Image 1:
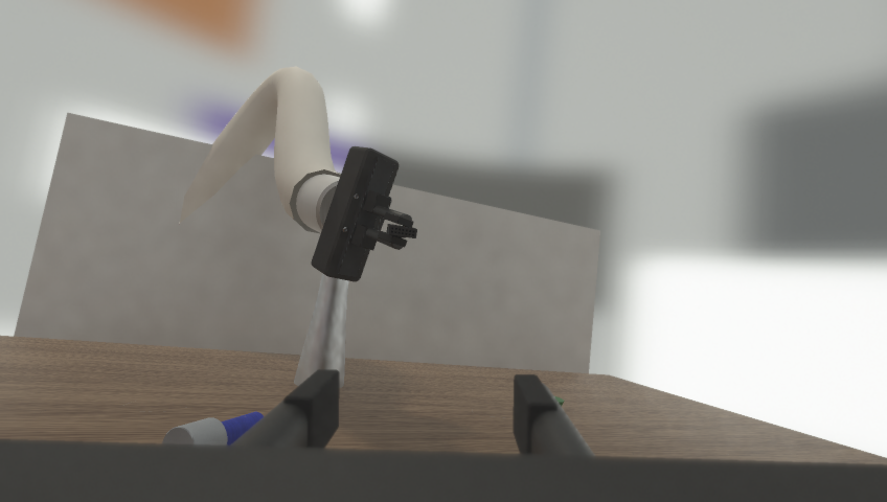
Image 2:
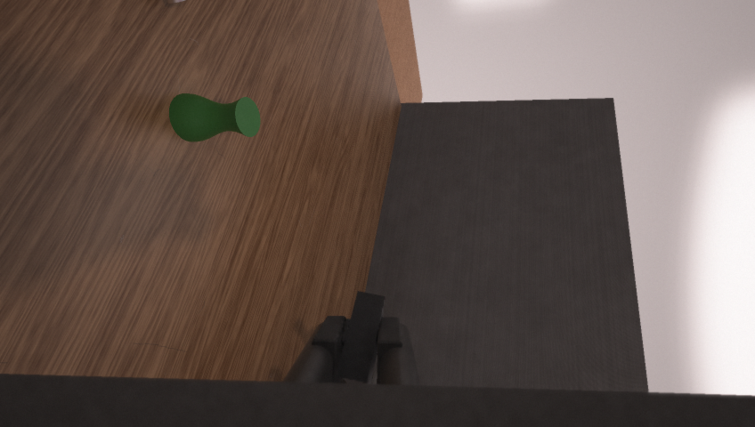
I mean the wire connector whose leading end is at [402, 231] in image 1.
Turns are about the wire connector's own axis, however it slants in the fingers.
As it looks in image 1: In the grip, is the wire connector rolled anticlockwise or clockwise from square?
anticlockwise
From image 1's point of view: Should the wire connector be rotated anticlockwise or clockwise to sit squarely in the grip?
clockwise
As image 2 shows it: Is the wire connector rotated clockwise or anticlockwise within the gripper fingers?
clockwise
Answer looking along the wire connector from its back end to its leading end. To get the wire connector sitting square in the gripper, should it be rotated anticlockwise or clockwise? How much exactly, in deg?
anticlockwise, 10.5°
